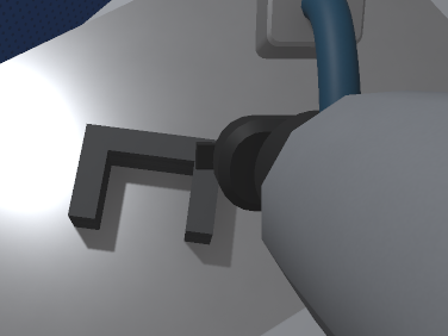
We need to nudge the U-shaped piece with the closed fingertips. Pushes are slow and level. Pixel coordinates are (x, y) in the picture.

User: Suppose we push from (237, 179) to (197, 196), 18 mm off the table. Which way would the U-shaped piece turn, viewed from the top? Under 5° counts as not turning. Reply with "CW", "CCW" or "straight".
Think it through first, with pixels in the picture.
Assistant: In the picture, it goes mostly left.
The center of mass is at (149, 174).
The push's line passes below the center of mass.
Pushing left, below the center of mass, turns it clockwise.
Answer: CW
